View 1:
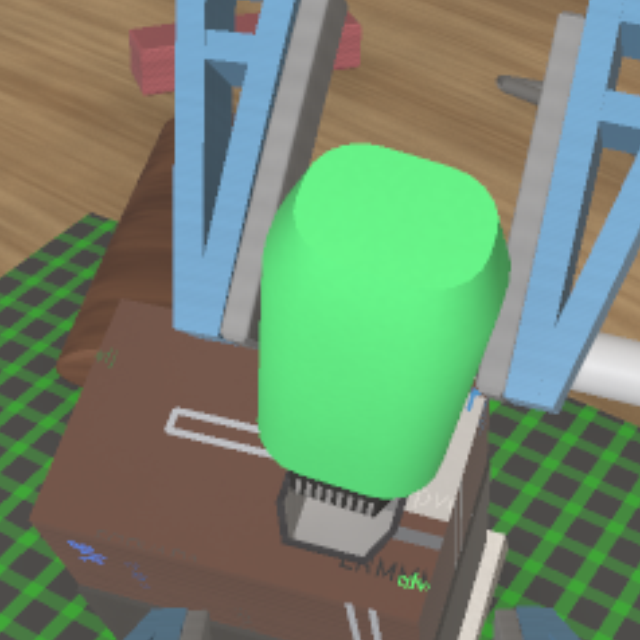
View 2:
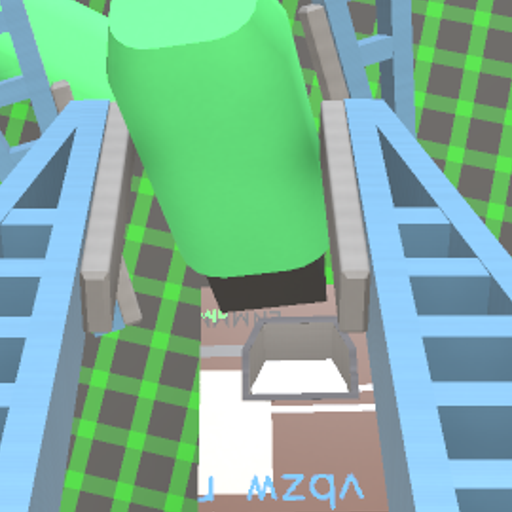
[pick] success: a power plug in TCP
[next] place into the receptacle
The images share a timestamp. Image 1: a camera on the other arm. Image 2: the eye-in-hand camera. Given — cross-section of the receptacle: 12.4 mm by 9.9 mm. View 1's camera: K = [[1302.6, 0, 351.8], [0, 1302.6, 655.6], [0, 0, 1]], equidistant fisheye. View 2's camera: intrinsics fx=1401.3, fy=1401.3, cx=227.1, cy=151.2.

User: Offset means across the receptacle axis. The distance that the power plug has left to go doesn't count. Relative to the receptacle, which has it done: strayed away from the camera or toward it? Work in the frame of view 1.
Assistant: toward

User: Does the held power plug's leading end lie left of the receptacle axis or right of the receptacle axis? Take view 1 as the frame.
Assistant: Right

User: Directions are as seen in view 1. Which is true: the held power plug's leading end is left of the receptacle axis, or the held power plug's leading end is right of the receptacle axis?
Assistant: Right

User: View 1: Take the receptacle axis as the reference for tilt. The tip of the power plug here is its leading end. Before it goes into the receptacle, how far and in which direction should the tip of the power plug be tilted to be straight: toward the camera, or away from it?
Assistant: 5° toward the camera

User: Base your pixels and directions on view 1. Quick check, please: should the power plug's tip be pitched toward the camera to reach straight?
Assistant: Yes

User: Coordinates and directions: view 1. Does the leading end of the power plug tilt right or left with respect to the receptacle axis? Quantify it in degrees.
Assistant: Left, 8 deg
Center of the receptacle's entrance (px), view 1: (338, 507)
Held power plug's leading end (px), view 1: (347, 462)
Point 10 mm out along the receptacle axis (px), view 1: (331, 470)
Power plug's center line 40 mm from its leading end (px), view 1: (388, 254)
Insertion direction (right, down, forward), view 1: [0.07, 0.29, 0.95]
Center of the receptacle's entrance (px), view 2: (299, 357)
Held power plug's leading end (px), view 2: (273, 272)
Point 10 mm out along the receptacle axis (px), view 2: (298, 315)
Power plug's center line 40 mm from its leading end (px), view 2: (196, 42)
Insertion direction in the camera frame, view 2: [0.05, 0.61, 0.79]
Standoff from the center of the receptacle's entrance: 16.9 mm
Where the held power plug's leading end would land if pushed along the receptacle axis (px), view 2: (276, 346)
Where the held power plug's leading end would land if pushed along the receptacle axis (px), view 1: (358, 527)

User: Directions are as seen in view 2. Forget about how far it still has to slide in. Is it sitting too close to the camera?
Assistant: No

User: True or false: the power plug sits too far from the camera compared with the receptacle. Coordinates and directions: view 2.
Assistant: True

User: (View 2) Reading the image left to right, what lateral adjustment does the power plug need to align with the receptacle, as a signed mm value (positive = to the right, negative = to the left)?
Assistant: +2.8 mm
